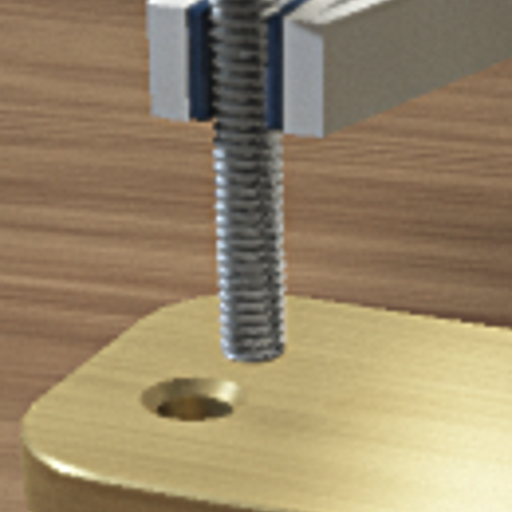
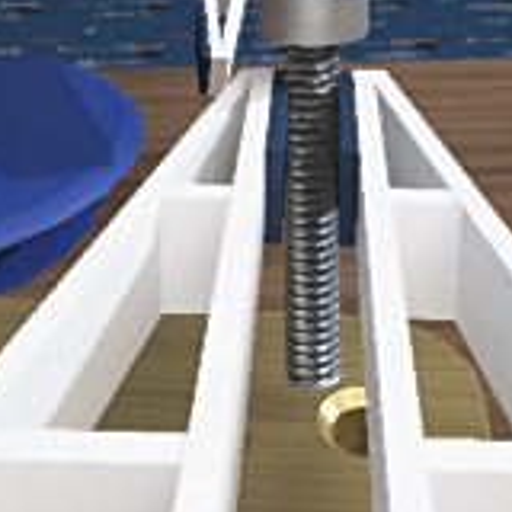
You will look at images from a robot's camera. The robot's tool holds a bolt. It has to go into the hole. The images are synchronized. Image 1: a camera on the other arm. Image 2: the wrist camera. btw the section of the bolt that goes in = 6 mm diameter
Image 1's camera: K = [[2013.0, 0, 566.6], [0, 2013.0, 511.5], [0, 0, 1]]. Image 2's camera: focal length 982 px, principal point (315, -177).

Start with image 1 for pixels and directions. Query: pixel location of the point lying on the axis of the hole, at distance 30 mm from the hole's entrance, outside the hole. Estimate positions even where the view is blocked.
(186, 77)
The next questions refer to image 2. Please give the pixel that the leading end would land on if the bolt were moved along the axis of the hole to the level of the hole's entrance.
(312, 422)
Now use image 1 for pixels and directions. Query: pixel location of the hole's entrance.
(194, 398)
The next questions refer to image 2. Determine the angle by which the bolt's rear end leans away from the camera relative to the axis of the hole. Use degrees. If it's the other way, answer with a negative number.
+6
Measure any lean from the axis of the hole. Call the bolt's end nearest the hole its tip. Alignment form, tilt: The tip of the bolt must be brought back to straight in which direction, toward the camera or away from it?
The tip must be brought back 6° away from the camera.
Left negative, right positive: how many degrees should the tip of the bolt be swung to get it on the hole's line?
-2°
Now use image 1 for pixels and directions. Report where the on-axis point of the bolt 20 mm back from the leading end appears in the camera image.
(247, 143)
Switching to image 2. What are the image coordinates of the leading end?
(313, 375)
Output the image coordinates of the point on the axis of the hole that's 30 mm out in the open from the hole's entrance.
(372, 154)
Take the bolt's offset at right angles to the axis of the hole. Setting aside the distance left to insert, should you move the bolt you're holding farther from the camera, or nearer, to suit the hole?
Farther
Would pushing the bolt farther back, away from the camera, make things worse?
No
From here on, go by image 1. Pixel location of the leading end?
(253, 350)
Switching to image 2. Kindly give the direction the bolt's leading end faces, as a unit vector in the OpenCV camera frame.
[0.00, 1.00, 0.05]
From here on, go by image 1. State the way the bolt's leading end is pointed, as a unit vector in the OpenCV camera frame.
[-0.06, 0.84, 0.54]
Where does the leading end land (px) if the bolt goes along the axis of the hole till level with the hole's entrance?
(253, 405)
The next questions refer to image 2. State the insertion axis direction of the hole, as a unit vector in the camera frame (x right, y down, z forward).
[-0.02, 0.99, 0.15]
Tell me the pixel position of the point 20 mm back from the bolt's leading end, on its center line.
(312, 189)
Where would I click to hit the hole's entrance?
(364, 420)
